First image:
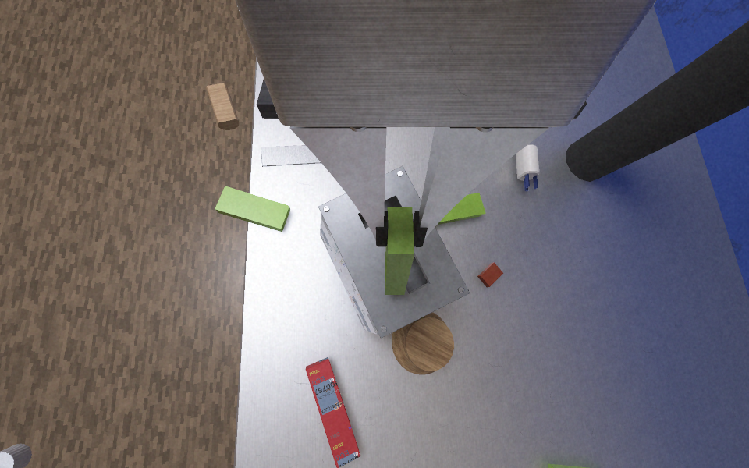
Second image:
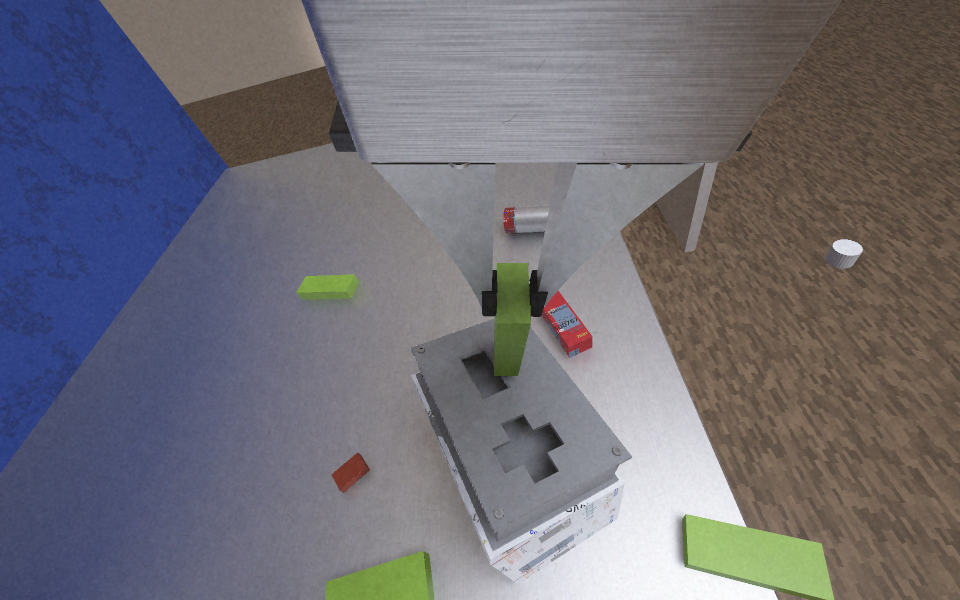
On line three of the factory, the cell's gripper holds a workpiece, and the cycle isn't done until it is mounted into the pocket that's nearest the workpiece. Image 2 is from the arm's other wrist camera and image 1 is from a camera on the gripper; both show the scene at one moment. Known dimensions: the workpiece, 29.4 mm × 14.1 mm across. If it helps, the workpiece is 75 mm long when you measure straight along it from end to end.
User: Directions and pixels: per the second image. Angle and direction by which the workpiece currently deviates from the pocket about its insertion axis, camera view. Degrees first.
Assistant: 27° clockwise
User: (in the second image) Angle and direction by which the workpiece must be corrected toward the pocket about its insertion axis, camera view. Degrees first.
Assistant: 27° counterclockwise
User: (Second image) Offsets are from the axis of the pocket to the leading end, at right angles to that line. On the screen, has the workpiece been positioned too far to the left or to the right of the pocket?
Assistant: It has been positioned too far to the right.
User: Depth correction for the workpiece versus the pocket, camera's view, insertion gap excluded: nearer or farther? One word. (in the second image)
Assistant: nearer
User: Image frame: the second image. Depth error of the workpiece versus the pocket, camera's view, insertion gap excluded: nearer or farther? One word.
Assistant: farther
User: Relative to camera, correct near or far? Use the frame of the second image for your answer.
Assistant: Near
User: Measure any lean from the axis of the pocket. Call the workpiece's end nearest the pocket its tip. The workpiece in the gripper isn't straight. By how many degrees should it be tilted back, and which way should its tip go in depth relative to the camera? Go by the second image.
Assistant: 19°, tip toward the camera
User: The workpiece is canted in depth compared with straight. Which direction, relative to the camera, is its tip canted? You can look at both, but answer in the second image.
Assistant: Away from the camera
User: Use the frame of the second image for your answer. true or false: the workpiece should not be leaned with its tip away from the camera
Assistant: true
